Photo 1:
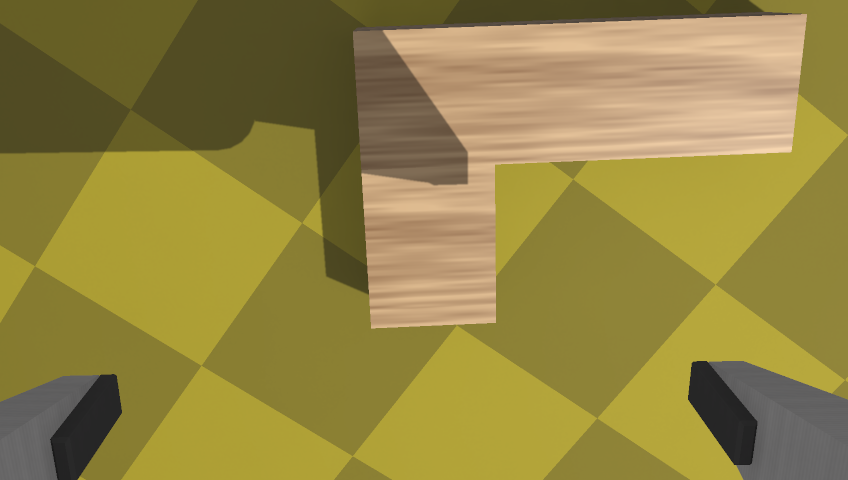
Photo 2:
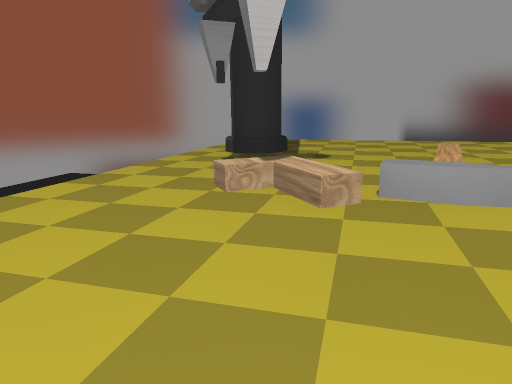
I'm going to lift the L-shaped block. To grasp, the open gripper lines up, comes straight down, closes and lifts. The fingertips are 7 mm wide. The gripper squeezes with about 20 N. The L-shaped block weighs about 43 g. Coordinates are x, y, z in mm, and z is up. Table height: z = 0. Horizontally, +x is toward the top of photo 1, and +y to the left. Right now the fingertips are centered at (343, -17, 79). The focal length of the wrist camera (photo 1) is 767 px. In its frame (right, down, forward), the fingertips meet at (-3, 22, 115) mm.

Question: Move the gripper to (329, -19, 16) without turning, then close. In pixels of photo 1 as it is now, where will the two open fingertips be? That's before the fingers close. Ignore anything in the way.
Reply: (231, 311) and (595, 304)

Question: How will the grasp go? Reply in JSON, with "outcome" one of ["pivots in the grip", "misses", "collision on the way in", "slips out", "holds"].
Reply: {"outcome": "holds"}
